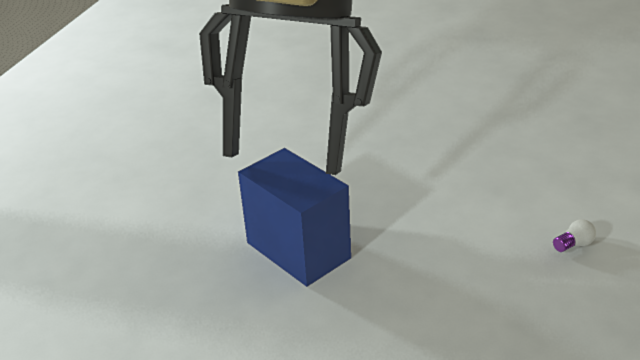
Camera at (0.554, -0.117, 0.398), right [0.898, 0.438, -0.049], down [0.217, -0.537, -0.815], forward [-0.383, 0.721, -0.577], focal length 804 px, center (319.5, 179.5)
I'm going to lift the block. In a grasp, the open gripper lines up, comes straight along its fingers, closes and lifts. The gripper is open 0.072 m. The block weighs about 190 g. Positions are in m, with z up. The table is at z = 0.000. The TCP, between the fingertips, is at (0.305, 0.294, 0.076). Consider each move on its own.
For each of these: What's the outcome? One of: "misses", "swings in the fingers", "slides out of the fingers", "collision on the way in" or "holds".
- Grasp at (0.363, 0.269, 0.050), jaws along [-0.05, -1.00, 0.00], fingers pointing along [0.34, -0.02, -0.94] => slides out of the fingers
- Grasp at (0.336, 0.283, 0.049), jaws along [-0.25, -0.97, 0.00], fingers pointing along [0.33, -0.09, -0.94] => holds
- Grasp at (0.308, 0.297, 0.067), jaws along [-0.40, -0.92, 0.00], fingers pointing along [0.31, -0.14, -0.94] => holds
